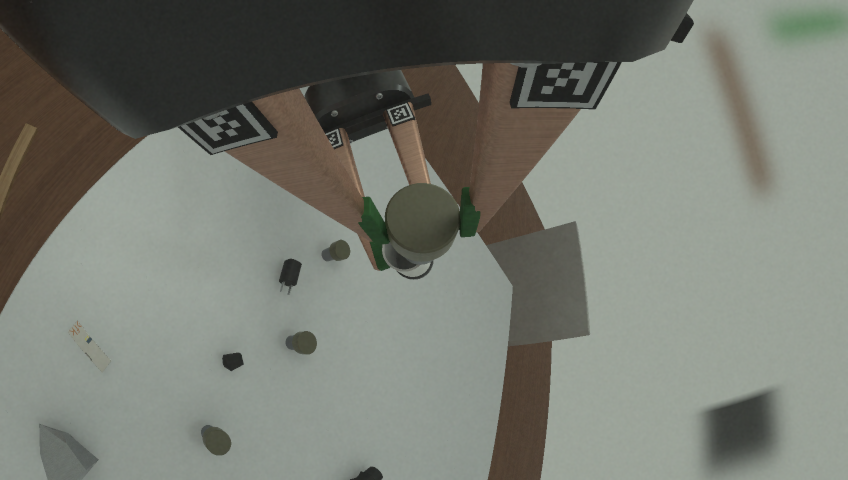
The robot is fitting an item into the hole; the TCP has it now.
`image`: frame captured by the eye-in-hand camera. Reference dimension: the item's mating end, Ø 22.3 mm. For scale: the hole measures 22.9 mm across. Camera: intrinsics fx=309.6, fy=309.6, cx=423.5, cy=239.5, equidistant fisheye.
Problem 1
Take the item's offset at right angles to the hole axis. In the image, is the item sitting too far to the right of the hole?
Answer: Yes
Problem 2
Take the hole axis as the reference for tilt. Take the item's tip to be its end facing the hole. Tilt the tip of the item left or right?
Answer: Right
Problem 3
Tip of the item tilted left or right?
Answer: Left
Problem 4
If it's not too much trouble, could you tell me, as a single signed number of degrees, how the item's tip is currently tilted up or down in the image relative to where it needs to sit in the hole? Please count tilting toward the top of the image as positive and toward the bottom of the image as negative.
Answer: -7°
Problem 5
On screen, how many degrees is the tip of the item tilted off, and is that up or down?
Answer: 7°, down
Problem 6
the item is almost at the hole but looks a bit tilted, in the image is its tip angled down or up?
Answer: its tip is angled down.
